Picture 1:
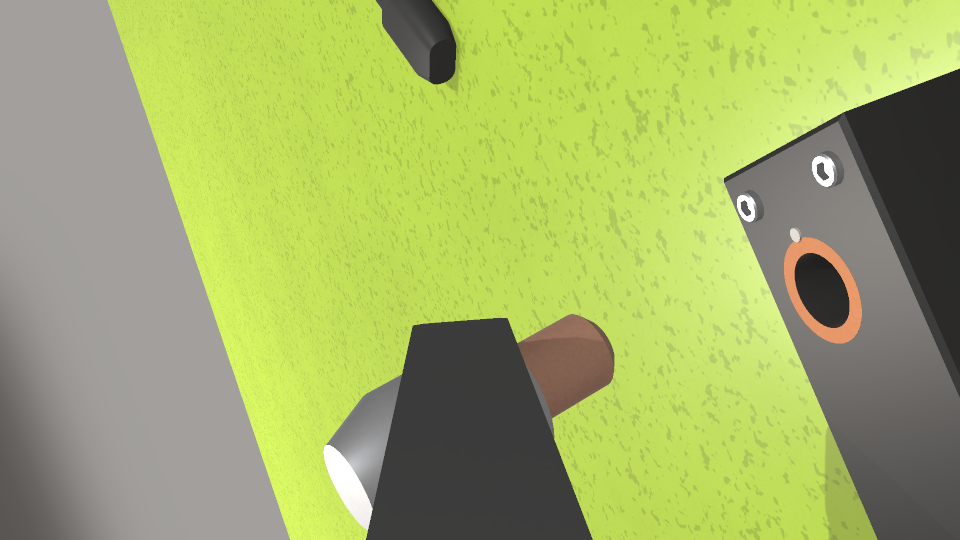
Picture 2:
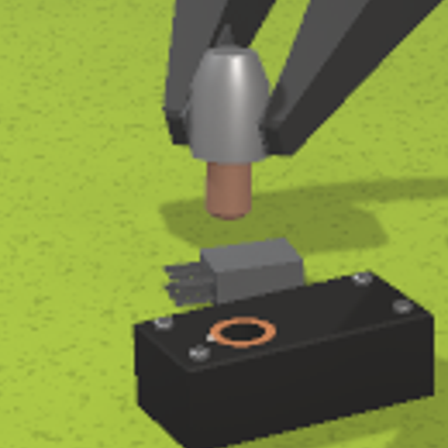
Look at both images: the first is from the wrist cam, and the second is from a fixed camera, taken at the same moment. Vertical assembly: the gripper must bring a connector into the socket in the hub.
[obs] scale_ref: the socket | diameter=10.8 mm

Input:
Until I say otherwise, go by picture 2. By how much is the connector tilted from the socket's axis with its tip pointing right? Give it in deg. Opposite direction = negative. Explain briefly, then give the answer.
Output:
Tip at (228, 216)
30 mm back along its center line: (230, 84)
If it were straight, that would be at (223, 89)
The difference has a component of 7.1 px right
At about 4.54 px/mm, that's 7.1 / 4.54 = 1.6 mm
Its tail end leans asin(1.6 / 30) = 3° that way, so its tip points left
Answer: -3

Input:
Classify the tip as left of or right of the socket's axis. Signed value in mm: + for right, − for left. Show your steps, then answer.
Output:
Tip at (228, 216), socket at (242, 332)
Gap along the axis ≈ 31.4 mm
Pushed straight in, it lands at (232, 343)
Its miss has a component of 10.8 px left
Scale that way ≈ 4.36 px/mm
Offset = 10.8 / 4.36 = 2.5 mm
Answer: -2.5

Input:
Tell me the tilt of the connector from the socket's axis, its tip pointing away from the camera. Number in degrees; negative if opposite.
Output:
-8

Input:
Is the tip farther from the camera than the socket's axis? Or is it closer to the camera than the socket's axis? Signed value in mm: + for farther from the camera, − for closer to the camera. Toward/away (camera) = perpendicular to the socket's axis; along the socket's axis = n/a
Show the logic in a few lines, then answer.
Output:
Picture 2: tip at (228, 216), socket at (242, 332)
Picture 1: tip at (596, 344), socket at (821, 290)
Let g be the gap along the axis, d the offset away from picture 2's camera, and s the offset to the right in picture 2
s ≈ -2.5 mm
In picture 2 it looks 26.0 mm out along the axis: 0.91 g + 0.41 d = 26.0
In picture 1 it looks 28.3 mm out along the axis: 0.83 g - 0.49 d + 0.28 s = 28.3
Solving: g = 31.3 mm, d = -6.1 mm
Answer: -6.1
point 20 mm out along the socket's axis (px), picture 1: (699, 344)
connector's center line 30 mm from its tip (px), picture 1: (402, 457)
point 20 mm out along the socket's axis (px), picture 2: (240, 252)
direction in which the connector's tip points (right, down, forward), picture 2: [-0.02, 0.97, 0.24]
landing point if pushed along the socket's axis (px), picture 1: (788, 263)
